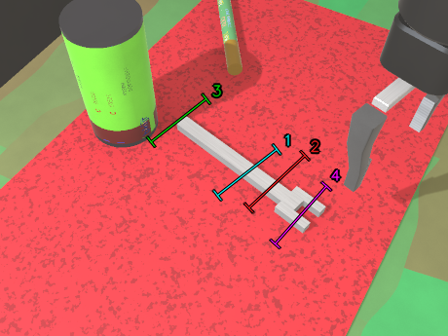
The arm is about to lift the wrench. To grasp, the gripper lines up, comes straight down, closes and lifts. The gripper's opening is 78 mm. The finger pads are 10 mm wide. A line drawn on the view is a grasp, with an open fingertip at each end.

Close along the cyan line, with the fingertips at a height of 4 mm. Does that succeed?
Yes.
